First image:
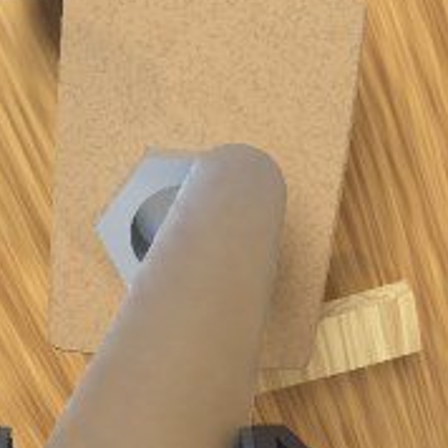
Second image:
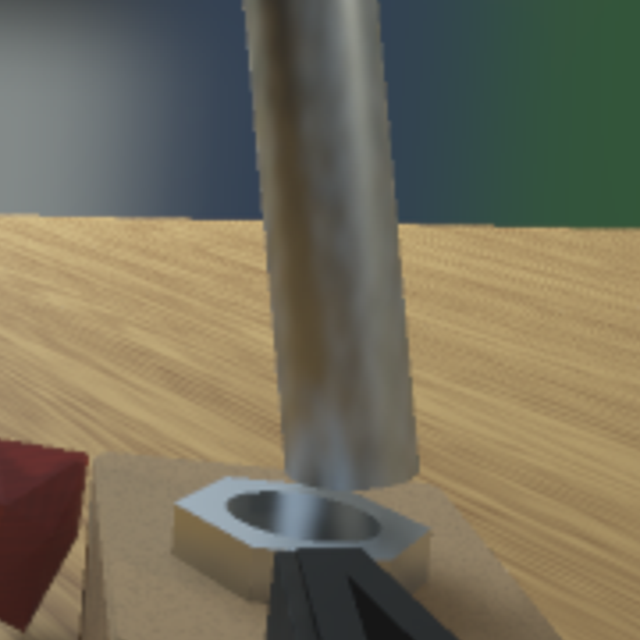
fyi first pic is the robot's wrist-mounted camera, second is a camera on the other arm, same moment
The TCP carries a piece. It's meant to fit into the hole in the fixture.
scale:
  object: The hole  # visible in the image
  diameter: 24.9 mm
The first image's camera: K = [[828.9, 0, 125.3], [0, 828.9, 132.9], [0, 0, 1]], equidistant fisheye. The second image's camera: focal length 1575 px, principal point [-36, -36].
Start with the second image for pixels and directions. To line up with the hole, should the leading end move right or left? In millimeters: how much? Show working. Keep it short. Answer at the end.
Leading end at [351, 469], hole at [302, 515]
Gap along the axis ≈ 4.6 mm
Pushed straight in, it lands at [349, 496]
Its miss has a component of 45.5 px right
Scale that way ≈ 6.22 px/mm
Offset = 45.5 / 6.22 = 7.3 mm
Final answer: Left, 7.3 mm
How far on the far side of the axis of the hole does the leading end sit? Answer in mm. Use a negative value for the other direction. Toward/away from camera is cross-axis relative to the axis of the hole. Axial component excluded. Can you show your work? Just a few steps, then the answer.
The second image: leading end at [351, 469], hole at [302, 515]
The first image: leading end at [236, 192], hole at [184, 235]
Let g be the gap along the axis, d the offset away from the second image's camera, and s the offset to the right in the second image
s ≈ 7.3 mm
In the second image it looks 8.6 mm out along the axis: 0.96 g + 0.28 d = 8.6
In the first image it looks -9.5 mm out along the axis: 0.4 g - 0.88 d + 0.26 s = -9.5
Solving: g = 4.6 mm, d = 15.0 mm
Final answer: 15.0
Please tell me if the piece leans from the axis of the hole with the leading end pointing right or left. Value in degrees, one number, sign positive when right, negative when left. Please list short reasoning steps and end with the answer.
Leading end at [351, 469]
50 mm back along its center line: [325, 176]
If it were straight, that would be at [374, 176]
The difference has a component of 48.2 px left
At about 6.02 px/mm, that's 48.2 / 6.02 = 8.0 mm
Its tail end leans asin(8.0 / 50) = 9° that way, so its leading end points right
Final answer: 9
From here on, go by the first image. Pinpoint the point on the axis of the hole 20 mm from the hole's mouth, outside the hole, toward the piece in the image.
[184, 273]
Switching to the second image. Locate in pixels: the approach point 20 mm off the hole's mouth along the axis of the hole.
[312, 392]
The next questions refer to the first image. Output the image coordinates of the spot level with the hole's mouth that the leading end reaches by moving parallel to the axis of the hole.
[234, 185]
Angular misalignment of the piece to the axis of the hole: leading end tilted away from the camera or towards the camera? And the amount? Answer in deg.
Away, 1 deg
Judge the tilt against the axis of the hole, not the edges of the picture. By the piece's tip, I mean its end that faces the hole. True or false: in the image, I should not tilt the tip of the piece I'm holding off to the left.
False
